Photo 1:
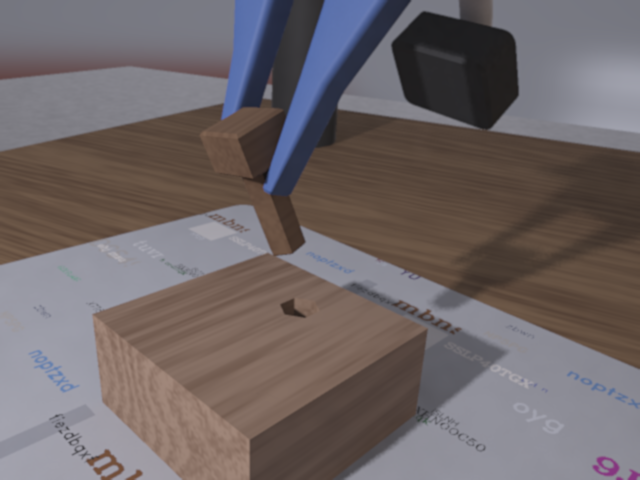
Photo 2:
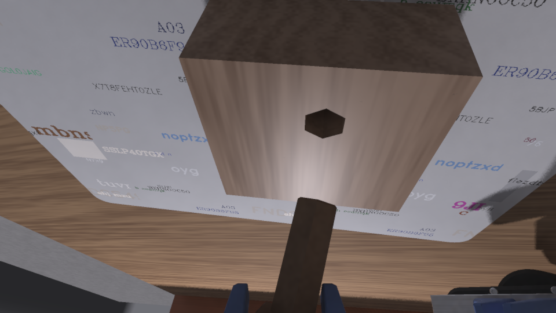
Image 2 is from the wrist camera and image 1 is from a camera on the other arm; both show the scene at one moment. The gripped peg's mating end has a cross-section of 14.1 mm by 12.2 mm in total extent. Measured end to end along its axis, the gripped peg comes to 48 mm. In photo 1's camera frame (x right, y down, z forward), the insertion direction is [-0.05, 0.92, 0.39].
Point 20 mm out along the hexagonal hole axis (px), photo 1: [301, 259]

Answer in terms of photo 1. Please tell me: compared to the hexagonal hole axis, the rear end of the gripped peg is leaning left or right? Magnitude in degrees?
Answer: Left, 19°

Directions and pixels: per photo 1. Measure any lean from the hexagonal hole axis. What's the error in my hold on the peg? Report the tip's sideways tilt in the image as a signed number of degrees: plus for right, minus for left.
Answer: 19°
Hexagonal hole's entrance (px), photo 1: [299, 307]
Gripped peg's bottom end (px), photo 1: [288, 246]

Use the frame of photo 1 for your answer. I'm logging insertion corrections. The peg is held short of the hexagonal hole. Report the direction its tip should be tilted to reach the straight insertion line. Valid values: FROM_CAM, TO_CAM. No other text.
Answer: TO_CAM
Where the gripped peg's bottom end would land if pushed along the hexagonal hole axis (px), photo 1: [285, 313]
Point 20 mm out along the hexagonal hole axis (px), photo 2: [321, 171]
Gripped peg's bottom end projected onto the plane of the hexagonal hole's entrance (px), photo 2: [321, 136]
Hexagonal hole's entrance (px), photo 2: [324, 124]
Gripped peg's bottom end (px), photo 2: [317, 202]

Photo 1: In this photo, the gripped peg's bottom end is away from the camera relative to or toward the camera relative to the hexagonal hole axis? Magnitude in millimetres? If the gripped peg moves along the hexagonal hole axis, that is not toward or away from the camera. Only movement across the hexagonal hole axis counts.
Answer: Toward, 5 mm

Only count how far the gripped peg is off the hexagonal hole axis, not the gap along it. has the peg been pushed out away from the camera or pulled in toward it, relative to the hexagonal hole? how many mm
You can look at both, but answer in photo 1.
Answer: pulled in toward the camera, 5 mm
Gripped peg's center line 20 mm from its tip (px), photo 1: [269, 197]
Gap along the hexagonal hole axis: 27 mm
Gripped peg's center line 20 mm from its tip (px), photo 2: [302, 267]
